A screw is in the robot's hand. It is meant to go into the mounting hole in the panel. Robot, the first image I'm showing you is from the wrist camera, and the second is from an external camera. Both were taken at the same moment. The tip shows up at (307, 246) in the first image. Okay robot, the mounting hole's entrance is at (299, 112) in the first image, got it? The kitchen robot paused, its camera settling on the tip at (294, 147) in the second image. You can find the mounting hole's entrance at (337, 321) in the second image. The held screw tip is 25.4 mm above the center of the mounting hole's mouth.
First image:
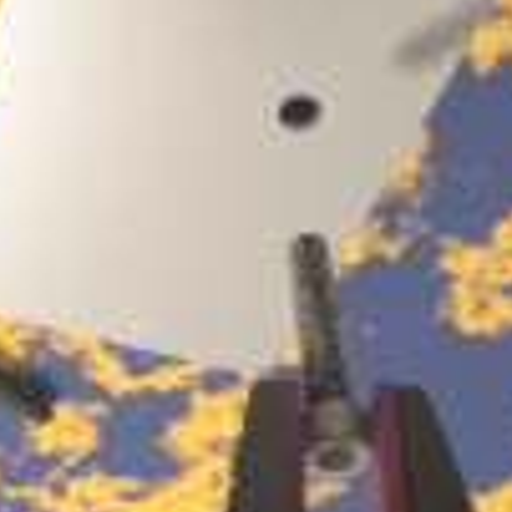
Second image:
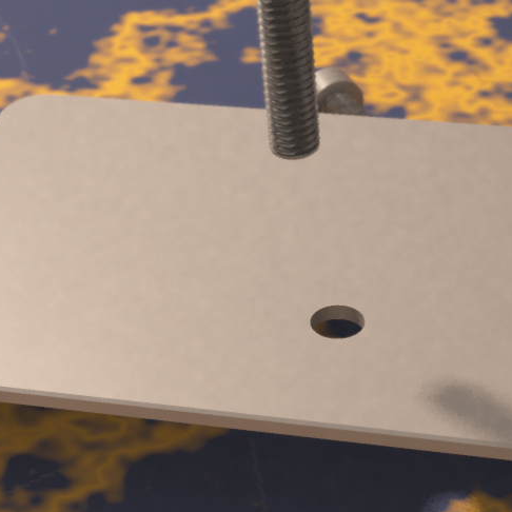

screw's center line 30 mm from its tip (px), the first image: (331, 421)
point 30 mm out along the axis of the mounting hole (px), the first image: (320, 244)
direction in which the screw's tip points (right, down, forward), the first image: [-0.07, -0.69, 0.72]
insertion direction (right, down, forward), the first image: [-0.07, -0.66, 0.75]
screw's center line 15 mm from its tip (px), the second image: (286, 32)
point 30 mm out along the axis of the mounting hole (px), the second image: (335, 113)
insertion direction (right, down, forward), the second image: [0.07, 0.80, 0.59]
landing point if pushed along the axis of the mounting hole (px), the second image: (299, 321)
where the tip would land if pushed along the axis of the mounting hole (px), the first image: (291, 136)
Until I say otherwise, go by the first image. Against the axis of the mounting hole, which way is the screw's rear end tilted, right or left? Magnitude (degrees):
0 degrees
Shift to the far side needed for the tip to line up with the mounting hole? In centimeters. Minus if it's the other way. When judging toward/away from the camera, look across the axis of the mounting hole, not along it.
-0.4
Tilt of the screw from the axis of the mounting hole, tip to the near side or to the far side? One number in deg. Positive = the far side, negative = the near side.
-2
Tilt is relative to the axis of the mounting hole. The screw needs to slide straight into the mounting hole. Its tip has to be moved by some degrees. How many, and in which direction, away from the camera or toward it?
2 degrees, away from the camera.
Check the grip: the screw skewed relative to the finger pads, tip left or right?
left
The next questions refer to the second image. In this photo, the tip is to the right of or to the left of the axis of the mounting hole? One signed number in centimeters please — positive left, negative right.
0.5
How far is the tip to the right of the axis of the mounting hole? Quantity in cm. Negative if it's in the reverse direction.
-0.5
